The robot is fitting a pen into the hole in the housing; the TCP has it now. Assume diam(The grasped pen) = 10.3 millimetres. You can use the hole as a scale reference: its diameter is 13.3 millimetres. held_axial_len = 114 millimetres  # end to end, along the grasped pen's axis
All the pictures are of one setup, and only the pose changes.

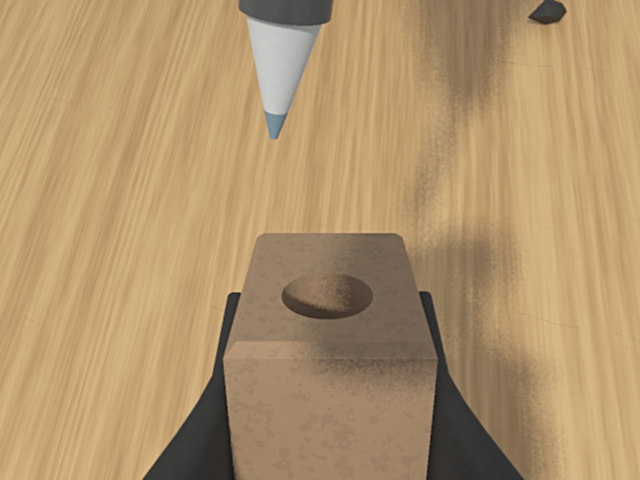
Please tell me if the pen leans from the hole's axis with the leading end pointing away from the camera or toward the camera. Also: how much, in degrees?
10.6° away

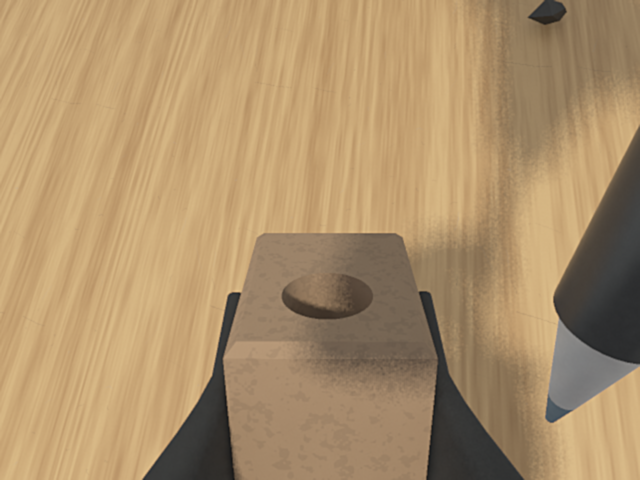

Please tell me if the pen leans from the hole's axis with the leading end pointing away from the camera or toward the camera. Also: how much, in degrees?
12.2° away
